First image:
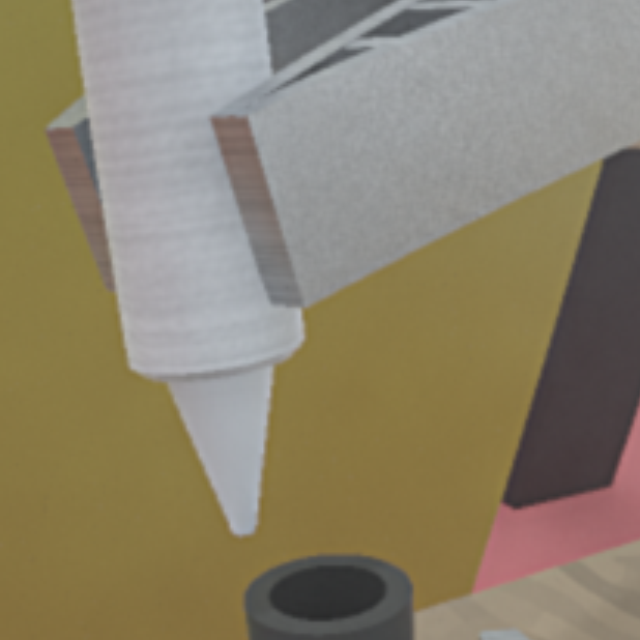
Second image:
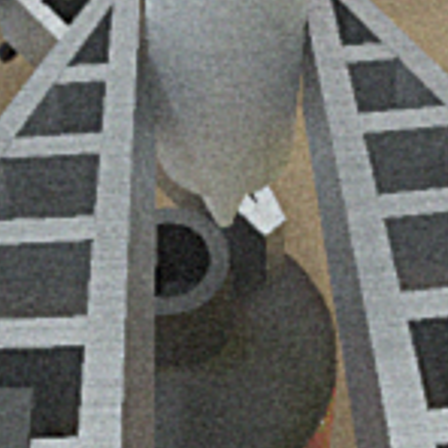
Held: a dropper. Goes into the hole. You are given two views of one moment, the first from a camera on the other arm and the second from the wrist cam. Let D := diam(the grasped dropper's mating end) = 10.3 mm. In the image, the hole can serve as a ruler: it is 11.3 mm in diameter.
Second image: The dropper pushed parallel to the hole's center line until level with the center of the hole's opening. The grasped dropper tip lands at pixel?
[225, 241]
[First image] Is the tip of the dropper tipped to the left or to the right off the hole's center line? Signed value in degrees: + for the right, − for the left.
2
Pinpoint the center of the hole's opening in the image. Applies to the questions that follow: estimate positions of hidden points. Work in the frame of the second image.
[167, 259]
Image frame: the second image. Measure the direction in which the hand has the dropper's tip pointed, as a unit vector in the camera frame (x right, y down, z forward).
[-0.02, 0.70, 0.72]
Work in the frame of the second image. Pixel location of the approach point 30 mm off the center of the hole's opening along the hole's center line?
[142, 127]
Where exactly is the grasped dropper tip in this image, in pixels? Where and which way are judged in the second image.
[223, 219]
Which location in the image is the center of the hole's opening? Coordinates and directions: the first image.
[327, 591]
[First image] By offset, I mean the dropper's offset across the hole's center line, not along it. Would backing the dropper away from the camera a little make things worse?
Yes
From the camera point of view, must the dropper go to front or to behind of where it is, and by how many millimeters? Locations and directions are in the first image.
To front, 3.5 mm
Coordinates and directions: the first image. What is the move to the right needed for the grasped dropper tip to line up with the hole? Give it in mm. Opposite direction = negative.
7.3
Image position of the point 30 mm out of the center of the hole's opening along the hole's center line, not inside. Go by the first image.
[302, 278]
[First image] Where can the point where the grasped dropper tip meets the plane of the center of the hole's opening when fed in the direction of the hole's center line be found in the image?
[250, 582]
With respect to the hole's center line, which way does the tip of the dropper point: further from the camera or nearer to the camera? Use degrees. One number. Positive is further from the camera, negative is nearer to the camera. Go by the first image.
-2
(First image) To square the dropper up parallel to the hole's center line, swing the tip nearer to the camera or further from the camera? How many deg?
2 deg further
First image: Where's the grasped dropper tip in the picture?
[244, 530]
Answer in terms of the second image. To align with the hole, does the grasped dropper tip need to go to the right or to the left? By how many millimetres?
7.9 mm left
